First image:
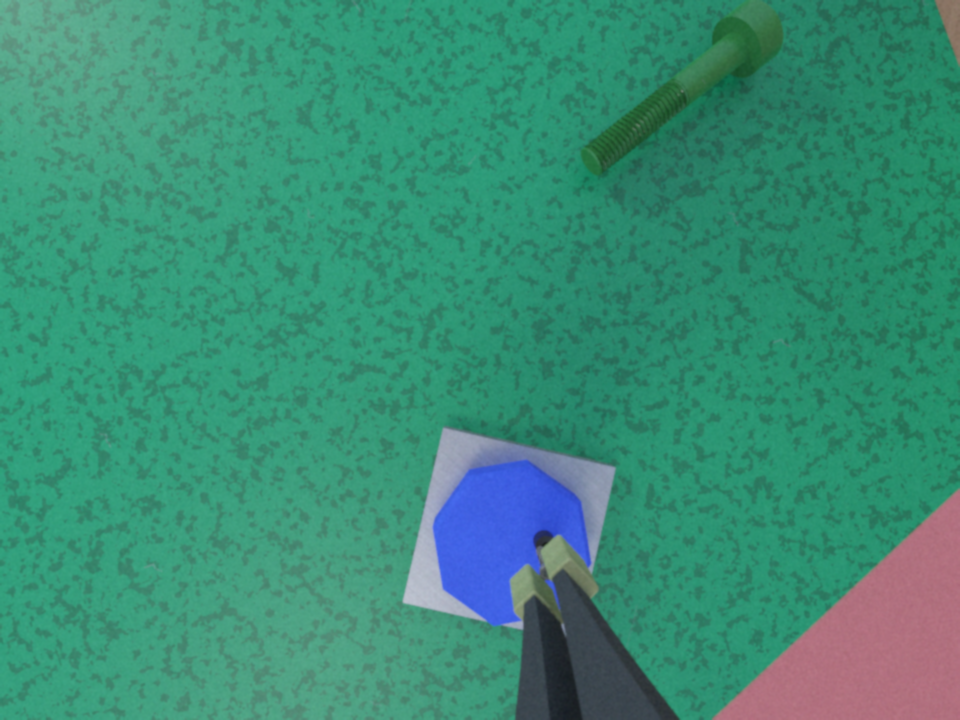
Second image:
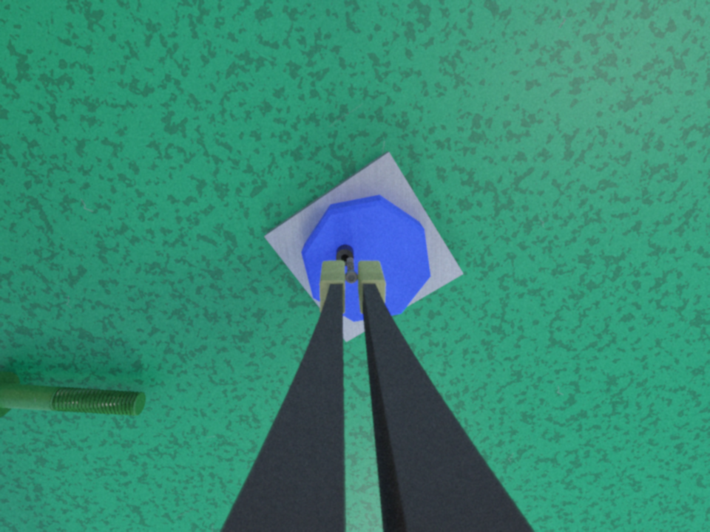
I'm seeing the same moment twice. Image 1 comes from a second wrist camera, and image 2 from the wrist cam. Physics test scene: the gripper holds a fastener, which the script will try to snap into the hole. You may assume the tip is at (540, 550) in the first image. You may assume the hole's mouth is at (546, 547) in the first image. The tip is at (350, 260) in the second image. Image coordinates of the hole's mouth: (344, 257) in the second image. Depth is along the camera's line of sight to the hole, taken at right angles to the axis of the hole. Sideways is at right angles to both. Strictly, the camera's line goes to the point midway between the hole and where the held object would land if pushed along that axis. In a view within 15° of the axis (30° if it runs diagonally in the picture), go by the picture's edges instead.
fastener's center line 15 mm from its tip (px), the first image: (546, 569)
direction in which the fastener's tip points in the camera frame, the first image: [0.00, 0.00, 1.00]
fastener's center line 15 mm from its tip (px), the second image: (351, 274)
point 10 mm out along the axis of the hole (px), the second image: (344, 266)
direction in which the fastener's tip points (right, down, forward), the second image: [-0.03, -0.35, 0.94]
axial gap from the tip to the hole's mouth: 0.0011 m
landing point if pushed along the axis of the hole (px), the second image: (350, 259)
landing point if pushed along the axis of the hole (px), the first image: (539, 549)

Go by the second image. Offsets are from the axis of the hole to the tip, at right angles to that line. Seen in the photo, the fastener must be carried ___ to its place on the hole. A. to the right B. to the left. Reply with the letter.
B

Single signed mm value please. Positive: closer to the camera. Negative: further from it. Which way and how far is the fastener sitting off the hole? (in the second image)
-0.8

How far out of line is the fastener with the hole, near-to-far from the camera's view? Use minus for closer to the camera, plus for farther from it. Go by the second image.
+0.8 mm

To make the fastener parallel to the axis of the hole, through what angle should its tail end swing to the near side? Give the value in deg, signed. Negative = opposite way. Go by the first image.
1

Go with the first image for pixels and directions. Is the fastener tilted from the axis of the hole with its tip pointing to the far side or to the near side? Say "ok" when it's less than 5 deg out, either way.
ok
